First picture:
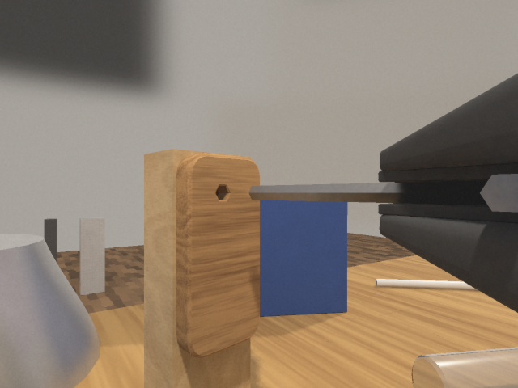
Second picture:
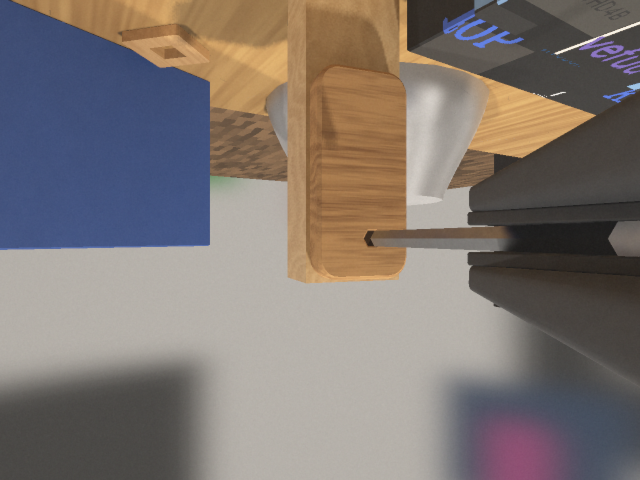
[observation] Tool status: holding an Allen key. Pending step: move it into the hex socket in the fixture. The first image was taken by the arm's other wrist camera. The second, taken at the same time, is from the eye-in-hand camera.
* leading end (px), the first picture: (254, 192)
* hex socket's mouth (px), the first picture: (223, 193)
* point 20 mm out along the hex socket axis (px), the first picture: (272, 193)
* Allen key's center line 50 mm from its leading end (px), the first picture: (453, 192)
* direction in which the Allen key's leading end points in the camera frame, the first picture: [-0.69, 0.00, 0.72]
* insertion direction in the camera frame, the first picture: [-0.69, 0.00, 0.72]
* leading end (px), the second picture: (377, 238)
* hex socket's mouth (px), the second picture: (372, 238)
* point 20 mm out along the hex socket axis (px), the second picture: (413, 238)
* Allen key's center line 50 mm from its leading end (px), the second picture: (555, 238)
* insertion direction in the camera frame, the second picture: [-0.35, 0.00, 0.94]
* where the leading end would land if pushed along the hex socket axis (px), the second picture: (361, 238)
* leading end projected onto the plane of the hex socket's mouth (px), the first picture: (232, 192)
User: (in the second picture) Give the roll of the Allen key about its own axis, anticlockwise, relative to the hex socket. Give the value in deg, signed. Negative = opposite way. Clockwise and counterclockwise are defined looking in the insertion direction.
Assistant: 0
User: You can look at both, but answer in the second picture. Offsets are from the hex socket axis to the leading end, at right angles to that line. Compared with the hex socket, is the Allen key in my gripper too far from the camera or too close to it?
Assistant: It's too close to the camera.
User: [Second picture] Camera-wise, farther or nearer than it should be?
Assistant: Nearer
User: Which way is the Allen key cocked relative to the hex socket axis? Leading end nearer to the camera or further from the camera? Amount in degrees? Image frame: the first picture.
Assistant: 0°
